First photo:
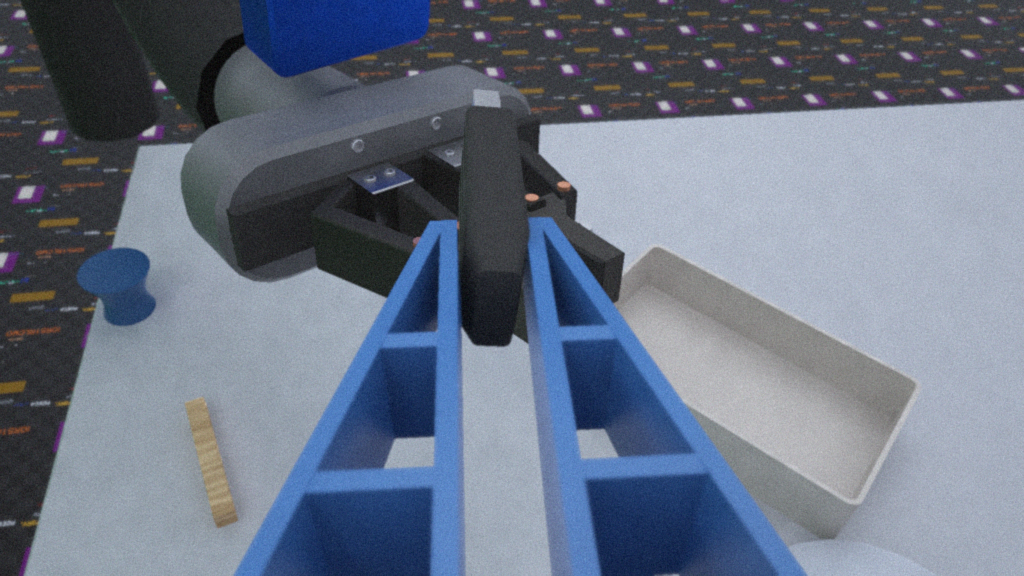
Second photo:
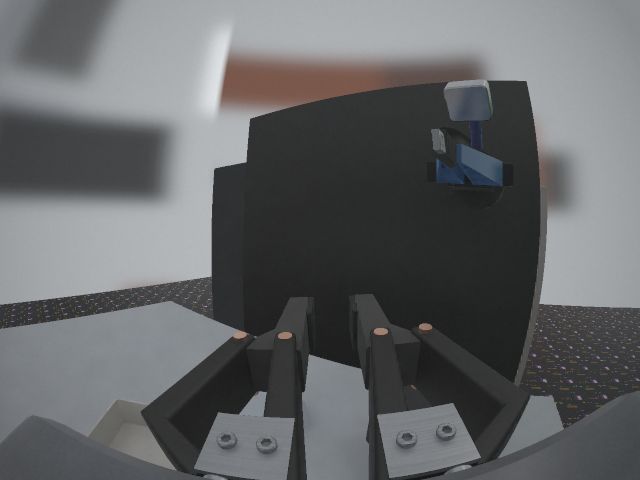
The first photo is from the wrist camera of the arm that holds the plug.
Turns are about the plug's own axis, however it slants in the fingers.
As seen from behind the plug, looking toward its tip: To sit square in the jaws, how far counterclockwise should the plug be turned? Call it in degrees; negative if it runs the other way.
7
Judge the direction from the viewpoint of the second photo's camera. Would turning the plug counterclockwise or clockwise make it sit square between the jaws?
Clockwise
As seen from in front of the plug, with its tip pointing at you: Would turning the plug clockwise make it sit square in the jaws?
Yes
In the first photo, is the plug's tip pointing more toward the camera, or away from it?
Away
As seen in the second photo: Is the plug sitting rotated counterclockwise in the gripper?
Yes
